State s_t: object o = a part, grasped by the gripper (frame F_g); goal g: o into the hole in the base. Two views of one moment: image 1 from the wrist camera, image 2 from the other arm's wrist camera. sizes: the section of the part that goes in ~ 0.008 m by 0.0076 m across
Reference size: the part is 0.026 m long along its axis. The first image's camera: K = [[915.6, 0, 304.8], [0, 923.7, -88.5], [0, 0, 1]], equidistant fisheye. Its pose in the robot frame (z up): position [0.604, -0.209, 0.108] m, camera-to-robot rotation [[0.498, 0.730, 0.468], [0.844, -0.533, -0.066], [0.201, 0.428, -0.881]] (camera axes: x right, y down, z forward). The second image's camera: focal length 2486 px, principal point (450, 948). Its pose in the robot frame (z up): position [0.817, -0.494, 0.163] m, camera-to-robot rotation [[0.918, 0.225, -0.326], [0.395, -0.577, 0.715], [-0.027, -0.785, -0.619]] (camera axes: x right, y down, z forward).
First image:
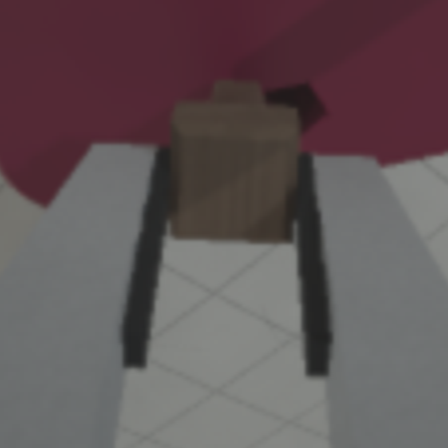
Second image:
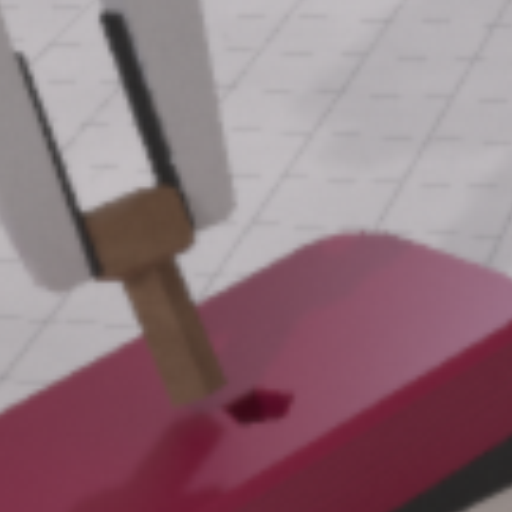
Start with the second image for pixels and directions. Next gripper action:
Swing the part's rear end 12.0° to the right and 19.6° toward the viewer, pivoting on its tip. Turn it 14.5° anticlockwise, as seen from its rear end. Move the part 8 mm to the right. Then push it straight in.
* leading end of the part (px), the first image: (236, 108)
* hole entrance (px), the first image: (291, 112)
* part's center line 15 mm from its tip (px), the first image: (234, 149)
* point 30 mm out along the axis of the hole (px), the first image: (317, 302)
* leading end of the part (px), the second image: (197, 395)
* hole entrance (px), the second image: (259, 406)
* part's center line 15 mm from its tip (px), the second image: (151, 285)
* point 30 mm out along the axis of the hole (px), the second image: (221, 191)
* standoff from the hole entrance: 3 mm
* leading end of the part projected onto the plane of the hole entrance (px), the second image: (201, 415)
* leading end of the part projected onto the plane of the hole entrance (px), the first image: (235, 93)
